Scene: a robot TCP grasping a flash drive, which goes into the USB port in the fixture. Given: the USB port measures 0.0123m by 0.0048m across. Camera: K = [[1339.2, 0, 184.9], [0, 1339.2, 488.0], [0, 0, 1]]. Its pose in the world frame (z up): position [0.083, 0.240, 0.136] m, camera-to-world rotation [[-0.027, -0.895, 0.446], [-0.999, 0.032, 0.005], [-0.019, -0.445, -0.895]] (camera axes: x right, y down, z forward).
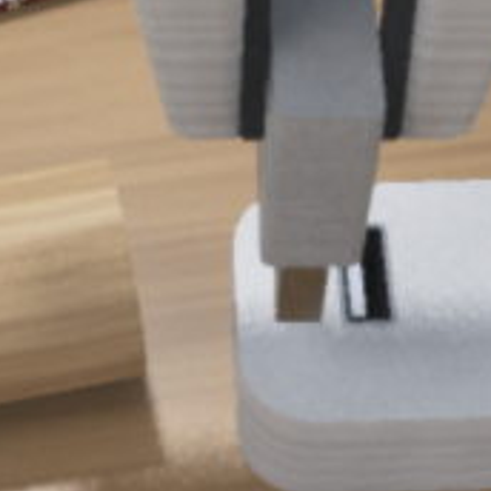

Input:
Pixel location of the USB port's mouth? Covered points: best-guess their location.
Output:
[364, 273]

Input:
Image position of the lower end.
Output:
[296, 273]

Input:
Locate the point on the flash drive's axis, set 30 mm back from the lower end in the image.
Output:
[324, 44]

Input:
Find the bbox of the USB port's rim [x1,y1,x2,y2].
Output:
[337, 227, 391, 322]

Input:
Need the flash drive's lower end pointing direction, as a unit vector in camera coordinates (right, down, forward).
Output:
[0.00, 0.45, 0.89]

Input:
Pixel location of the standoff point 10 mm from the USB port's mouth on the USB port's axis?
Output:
[374, 215]

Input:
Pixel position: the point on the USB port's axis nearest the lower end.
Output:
[374, 212]

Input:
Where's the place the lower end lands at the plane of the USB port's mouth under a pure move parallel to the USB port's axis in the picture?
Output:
[290, 331]

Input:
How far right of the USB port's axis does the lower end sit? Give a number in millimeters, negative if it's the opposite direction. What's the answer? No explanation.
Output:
-6.9

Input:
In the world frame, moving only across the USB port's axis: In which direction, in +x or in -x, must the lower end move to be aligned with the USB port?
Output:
+x

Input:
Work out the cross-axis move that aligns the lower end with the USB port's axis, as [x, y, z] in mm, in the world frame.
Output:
[7.1, -8.3, 0.0]

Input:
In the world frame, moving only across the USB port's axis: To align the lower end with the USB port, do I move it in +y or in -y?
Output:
-y

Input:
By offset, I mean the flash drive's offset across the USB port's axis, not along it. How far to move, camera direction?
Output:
8.5 mm away from the camera.

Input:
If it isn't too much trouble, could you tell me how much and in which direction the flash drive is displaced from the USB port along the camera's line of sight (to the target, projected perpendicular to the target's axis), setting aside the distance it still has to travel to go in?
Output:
8.5 mm toward the camera

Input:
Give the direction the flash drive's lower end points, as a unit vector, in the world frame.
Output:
[-0.01, 0.02, -1.00]

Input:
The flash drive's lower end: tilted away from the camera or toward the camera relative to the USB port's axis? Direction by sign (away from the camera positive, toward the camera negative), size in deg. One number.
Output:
-1

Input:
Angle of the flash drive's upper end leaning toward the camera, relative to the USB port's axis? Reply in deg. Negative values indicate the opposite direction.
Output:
-1
